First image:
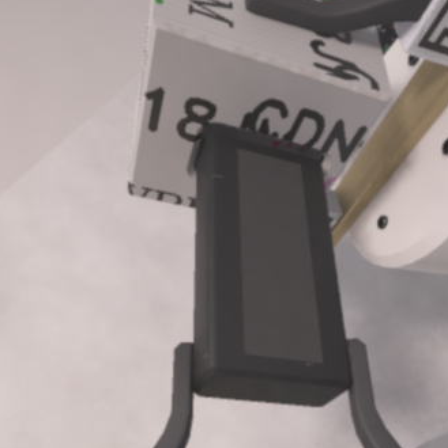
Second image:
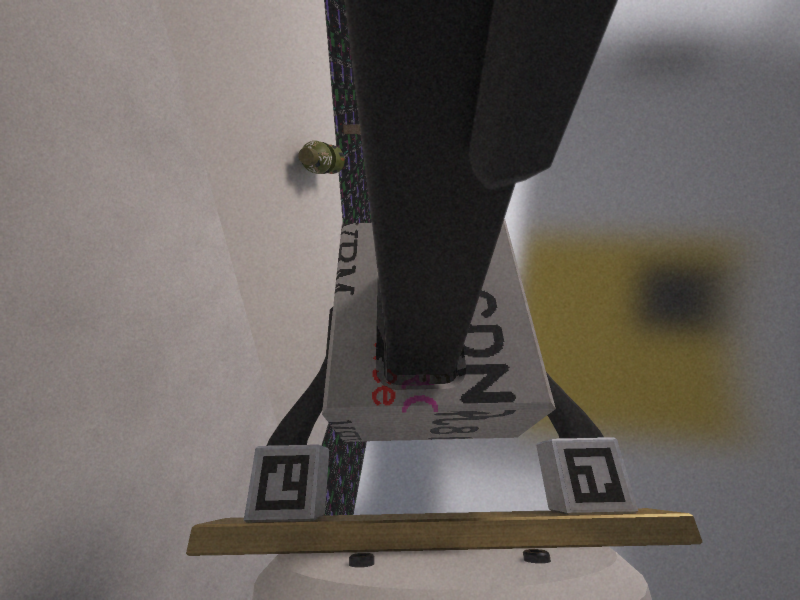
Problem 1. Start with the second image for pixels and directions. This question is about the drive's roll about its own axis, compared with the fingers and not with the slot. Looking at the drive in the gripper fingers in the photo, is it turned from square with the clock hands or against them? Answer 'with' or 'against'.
with
